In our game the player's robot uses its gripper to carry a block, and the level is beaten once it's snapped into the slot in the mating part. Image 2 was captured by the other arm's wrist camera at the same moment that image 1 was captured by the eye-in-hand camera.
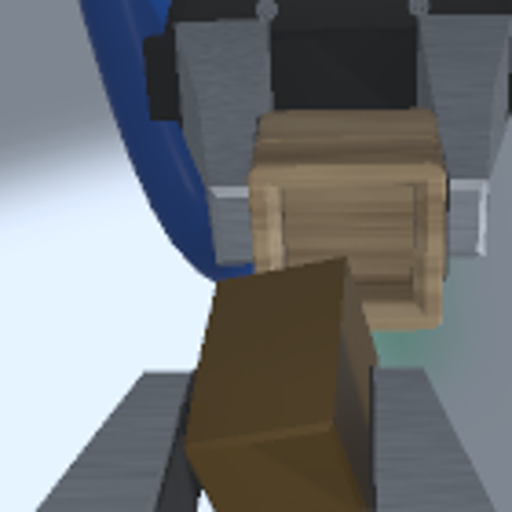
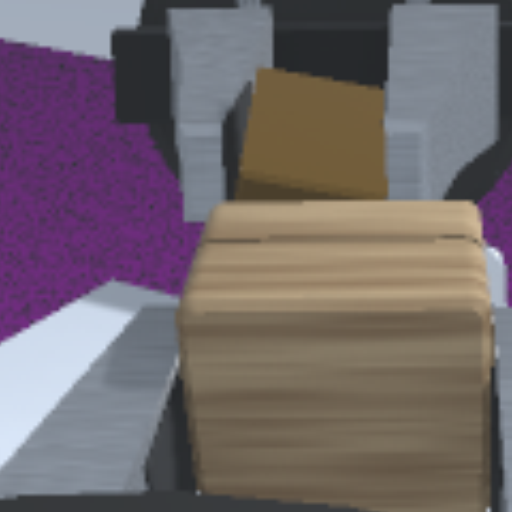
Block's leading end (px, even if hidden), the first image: (300, 317)
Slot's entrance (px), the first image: (348, 252)
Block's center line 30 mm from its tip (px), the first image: (282, 463)
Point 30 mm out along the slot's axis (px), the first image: (345, 360)
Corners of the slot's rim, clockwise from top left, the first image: (278, 194), (415, 192), (414, 307), (285, 309)
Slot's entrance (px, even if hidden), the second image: (347, 320)
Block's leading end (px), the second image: (300, 249)
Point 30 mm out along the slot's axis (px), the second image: (356, 213)
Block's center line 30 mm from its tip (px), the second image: (308, 146)
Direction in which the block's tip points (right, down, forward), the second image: [0.10, 0.49, -0.87]
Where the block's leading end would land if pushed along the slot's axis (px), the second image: (289, 318)
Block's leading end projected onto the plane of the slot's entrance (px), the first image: (305, 254)
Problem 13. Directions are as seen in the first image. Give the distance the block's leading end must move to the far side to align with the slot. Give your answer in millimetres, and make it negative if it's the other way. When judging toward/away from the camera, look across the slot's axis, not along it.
-1
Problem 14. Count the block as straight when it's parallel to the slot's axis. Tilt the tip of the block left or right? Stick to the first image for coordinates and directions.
Left
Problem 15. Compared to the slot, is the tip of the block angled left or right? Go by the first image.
Right.
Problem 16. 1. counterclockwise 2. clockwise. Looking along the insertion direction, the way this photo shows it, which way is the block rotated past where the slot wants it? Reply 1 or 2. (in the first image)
1
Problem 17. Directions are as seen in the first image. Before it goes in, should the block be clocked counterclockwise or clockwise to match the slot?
clockwise
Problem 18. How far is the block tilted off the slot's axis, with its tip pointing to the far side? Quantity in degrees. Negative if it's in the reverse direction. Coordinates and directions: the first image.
-5
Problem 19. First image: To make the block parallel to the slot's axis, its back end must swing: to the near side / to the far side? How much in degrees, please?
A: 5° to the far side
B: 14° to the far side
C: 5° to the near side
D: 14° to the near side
C
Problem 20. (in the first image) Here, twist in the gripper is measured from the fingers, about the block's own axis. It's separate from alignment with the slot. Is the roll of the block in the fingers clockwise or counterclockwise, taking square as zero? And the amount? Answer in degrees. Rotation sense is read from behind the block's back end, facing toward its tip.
Counterclockwise, 13°
